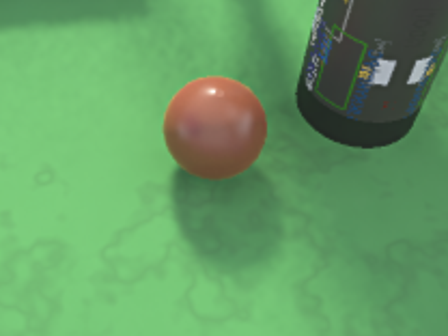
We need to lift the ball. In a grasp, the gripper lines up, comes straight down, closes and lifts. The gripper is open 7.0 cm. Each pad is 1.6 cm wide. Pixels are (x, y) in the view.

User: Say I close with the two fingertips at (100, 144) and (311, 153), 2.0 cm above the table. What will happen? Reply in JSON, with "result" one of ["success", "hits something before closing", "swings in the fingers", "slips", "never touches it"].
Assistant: {"result": "success"}
